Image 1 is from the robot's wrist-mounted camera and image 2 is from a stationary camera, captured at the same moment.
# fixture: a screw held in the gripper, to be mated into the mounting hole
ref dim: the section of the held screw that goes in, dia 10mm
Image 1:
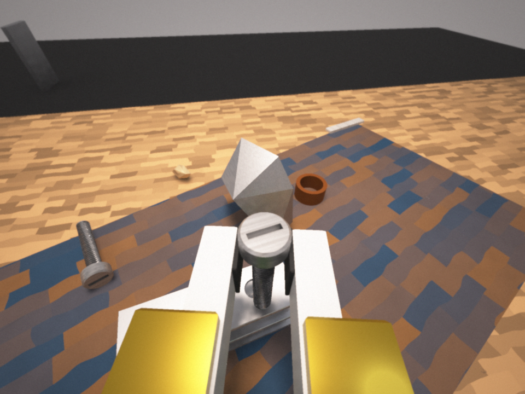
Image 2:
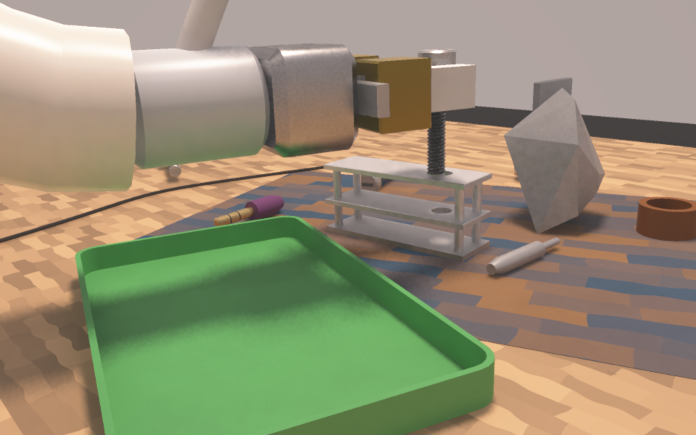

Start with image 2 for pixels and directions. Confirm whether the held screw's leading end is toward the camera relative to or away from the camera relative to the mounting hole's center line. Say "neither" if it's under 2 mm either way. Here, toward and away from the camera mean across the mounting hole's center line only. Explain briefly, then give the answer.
Image 2: tip at (436, 174), mounting hole at (442, 173)
Image 1: tip at (262, 300), mounting hole at (254, 288)
Let g be the gap along the axis, d the offset away from image 2's camera, and s the offset to the right in image 2
s ≈ -3.2 mm
In image 2 it looks -0.4 mm out along the axis: 0.97 g + 0.23 d = -0.4
In image 1 it looks 4.1 mm across the axis (right is positive): -0.77 d + 0.64 s = 4.1
Solving: g = 1.5 mm, d = -8.0 mm
=> toward
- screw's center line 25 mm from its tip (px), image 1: (262, 280)
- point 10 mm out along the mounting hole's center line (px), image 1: (254, 280)
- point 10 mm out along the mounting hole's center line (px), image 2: (442, 154)
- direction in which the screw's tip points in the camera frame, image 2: [0.04, 0.96, 0.29]
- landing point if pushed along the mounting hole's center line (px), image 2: (436, 176)
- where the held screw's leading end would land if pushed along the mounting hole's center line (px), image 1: (262, 301)
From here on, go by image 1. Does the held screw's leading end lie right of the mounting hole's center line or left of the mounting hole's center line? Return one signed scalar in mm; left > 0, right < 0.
-4.4
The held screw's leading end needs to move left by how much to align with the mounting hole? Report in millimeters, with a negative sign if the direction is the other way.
4.4
